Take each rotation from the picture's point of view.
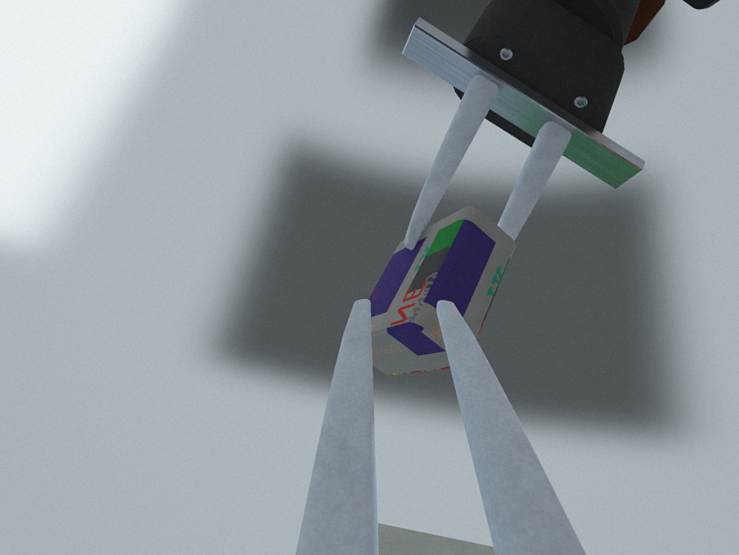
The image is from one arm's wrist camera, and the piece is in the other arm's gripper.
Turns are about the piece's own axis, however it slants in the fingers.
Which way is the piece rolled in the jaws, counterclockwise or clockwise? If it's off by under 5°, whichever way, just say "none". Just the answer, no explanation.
clockwise
